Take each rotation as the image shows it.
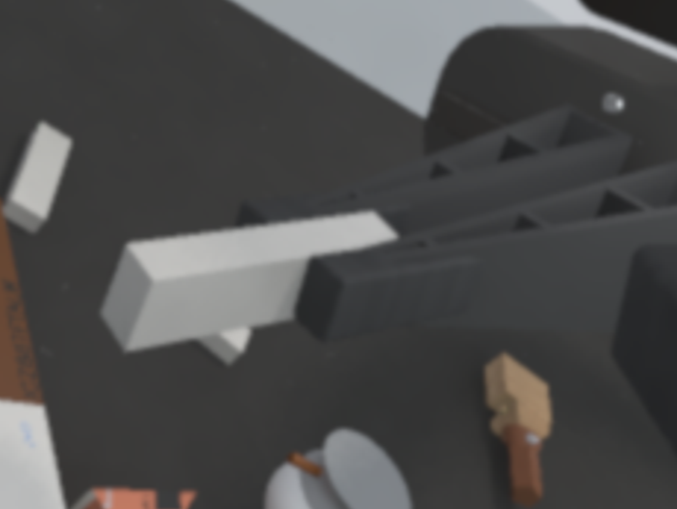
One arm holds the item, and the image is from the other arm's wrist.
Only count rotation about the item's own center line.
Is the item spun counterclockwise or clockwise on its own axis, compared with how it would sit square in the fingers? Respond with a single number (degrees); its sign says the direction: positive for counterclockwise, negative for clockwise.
-10
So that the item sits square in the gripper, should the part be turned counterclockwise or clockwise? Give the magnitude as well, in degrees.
counterclockwise, 10°
